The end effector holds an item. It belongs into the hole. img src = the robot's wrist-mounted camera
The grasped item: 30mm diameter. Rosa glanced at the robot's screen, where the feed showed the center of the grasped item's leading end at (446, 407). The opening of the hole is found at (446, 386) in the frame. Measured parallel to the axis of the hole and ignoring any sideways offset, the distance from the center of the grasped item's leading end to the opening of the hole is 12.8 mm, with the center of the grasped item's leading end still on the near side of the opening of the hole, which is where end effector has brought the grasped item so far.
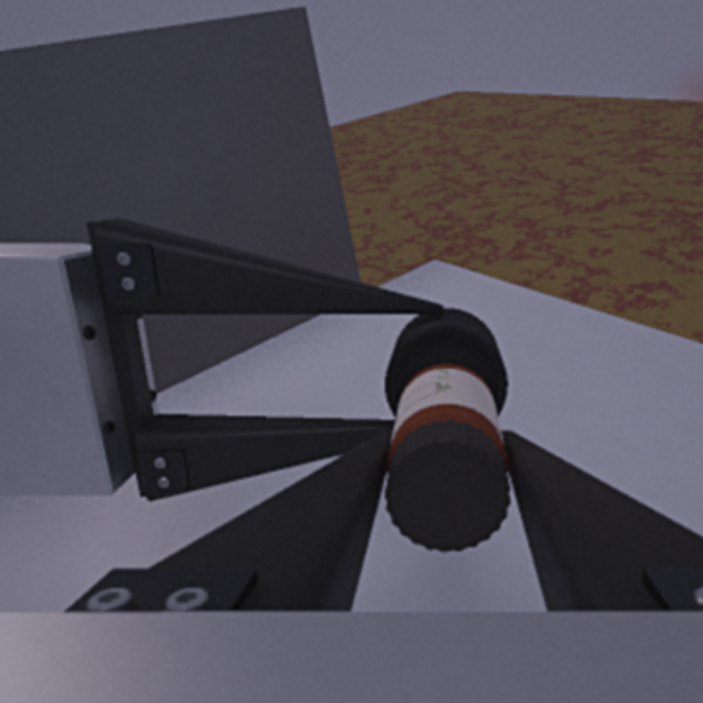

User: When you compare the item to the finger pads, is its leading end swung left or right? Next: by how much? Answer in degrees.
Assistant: 0 degrees

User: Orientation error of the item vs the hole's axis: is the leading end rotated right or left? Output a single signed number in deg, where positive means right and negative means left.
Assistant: 0

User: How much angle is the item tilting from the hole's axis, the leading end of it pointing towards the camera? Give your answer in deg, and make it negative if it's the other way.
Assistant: 0

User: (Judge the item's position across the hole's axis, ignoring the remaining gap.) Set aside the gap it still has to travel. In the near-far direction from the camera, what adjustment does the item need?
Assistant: Move it nearer the camera.
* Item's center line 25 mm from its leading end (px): (447, 439)
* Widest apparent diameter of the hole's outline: 105 px
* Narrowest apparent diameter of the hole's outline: 99 px
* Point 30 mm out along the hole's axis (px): (446, 420)
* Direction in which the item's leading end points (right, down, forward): [0.02, -0.35, 0.94]
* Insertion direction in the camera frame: [0.02, -0.35, 0.94]
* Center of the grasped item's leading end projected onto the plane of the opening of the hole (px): (446, 394)
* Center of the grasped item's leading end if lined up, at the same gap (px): (446, 399)
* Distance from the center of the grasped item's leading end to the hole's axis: 2.6 mm
